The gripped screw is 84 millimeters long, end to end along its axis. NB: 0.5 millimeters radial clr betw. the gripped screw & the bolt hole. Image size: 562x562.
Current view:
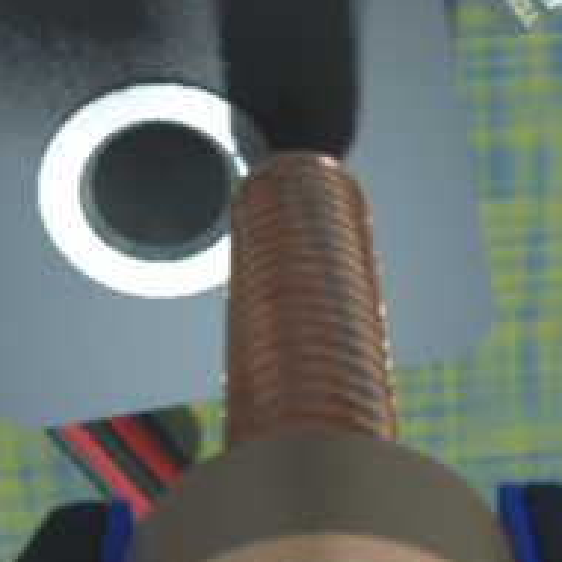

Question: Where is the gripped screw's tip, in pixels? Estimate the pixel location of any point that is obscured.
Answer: x=297, y=208
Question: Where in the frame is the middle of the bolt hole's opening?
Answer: x=160, y=192
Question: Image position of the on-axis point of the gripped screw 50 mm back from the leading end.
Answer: x=311, y=455
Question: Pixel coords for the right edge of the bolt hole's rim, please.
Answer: x=230, y=191
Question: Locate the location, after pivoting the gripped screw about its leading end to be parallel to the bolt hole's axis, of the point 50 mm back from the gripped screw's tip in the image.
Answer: x=322, y=455
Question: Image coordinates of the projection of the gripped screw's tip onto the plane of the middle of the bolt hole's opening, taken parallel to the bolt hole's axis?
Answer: x=294, y=173
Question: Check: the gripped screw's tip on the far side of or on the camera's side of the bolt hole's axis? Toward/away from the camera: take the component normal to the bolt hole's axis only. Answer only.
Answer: camera's side
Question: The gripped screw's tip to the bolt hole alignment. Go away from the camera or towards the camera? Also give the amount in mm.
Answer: away, 2.8 mm
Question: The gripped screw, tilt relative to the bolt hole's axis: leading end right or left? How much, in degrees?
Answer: right, 1°
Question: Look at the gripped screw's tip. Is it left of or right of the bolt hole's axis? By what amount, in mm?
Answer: right, 19.9 mm
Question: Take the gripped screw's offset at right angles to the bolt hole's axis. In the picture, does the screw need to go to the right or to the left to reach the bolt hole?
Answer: It needs to go to the left.
